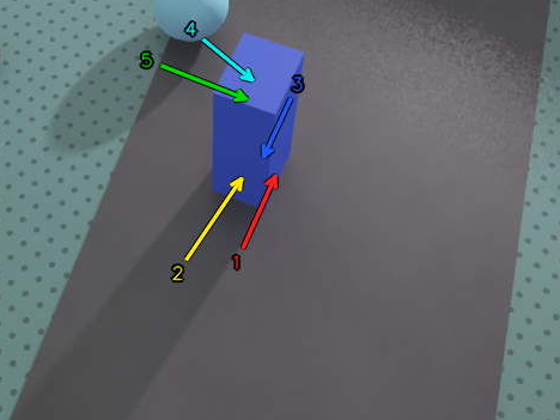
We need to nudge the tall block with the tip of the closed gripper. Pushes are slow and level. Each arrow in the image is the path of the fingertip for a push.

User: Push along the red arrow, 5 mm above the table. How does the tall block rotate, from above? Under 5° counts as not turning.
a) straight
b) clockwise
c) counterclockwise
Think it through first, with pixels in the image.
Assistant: The push goes from (243, 247) to (275, 176).
In the image, it goes mostly up.
The center of mass is at (255, 126). Projected to the push's height, it's at (252, 166).
The push's line passes right of the center of mass.
Pushing up, right of the center of mass, turns it counterclockwise.
Answer: c
